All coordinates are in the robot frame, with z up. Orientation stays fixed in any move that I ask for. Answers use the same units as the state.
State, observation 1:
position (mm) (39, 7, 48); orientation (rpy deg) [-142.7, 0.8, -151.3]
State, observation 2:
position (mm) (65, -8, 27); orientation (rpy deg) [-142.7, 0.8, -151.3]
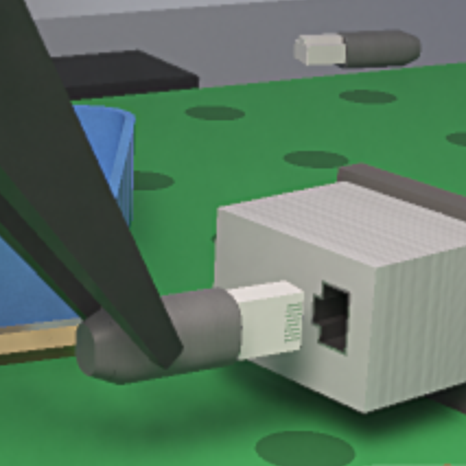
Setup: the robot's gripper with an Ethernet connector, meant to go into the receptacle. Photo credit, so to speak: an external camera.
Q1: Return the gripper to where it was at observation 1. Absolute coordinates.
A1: (39, 7, 48)
